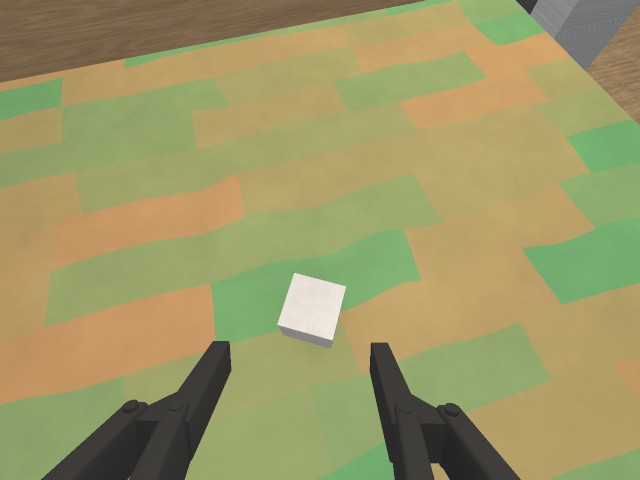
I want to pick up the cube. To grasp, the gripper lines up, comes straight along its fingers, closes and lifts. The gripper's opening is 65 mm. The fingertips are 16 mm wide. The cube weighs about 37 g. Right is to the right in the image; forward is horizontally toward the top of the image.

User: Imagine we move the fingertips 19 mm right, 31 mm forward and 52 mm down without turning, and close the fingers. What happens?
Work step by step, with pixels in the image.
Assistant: Open fingertips: (285, 315) and (386, 316)
Their height above the table: 21 mm
Way in: a finger hits the cube at (282, 325).
Answer: A finger hits the cube on the way in.

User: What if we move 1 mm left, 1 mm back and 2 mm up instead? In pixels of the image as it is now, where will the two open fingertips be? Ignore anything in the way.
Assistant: (227, 357) and (369, 358)

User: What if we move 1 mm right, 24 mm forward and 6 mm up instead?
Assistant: (236, 301) and (371, 302)

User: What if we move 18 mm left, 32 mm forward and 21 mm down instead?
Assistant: (215, 300) and (330, 301)

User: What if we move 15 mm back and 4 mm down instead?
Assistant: (228, 392) and (371, 393)
